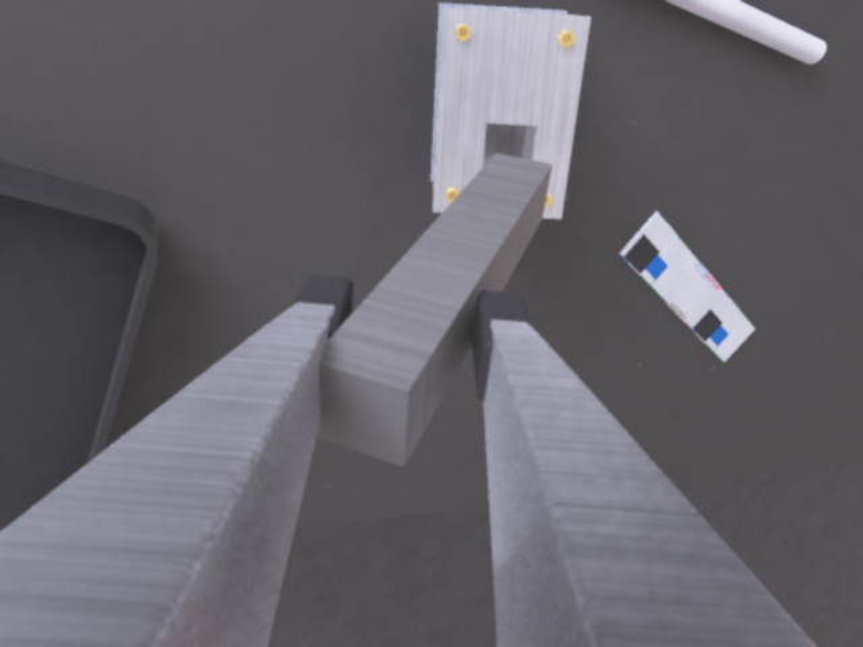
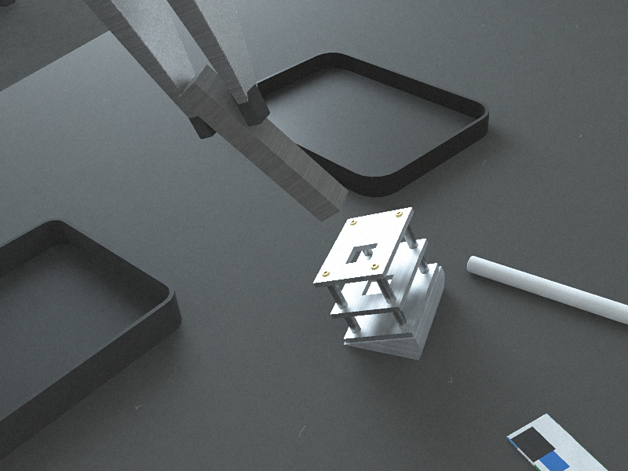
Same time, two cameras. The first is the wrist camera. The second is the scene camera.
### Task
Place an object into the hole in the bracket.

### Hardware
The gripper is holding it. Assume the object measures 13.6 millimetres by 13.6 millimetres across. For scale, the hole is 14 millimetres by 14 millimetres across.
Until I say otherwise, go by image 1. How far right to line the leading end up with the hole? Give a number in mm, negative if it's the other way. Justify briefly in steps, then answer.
Leading end at (519, 186), hole at (509, 150)
Gap along the axis ≈ 29.8 mm
Pushed straight in, it lands at (507, 158)
Its miss has a component of 1.1 px left
Scale that way ≈ 3.57 px/mm
Offset = 1.1 / 3.57 = 0.3 mm
=> 0.3
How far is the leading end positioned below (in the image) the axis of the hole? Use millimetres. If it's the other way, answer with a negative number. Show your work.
Leading end at (519, 186), hole at (509, 150)
Gap along the axis ≈ 29.8 mm
Pushed straight in, it lands at (507, 158)
Its miss has a component of 8.2 px down in the image
Scale that way ≈ 3.62 px/mm
Offset = 8.2 / 3.62 = 2.3 mm
=> 2.3
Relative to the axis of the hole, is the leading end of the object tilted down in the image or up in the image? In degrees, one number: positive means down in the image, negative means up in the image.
-6
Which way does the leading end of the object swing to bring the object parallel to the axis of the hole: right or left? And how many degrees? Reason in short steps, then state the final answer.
Leading end at (519, 186)
50 mm back along its center line: (449, 285)
If it were straight, that would be at (553, 263)
The difference has a component of 100.4 px left
At about 5.82 px/mm, that's 100.4 / 5.82 = 17.3 mm
Its back end leans asin(17.3 / 50) = 20° that way, so its leading end points right
=> left, 20°
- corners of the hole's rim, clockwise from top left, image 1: (486, 123), (537, 125), (531, 176), (482, 173)
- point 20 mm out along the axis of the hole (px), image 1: (516, 166)
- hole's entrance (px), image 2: (361, 253)
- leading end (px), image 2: (334, 206)
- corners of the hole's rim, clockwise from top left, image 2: (353, 246), (378, 242), (370, 260), (344, 264)
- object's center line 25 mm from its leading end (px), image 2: (295, 172)
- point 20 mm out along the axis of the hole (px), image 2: (345, 220)
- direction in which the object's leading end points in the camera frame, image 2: [0.72, 0.61, 0.33]
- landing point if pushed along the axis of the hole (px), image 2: (360, 256)
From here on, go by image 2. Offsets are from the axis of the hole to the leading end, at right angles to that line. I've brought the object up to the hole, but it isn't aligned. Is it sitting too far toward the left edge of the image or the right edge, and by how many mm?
The left edge, 1.4 mm
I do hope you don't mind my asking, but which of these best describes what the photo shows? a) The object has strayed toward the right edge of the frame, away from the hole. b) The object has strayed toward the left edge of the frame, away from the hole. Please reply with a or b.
b
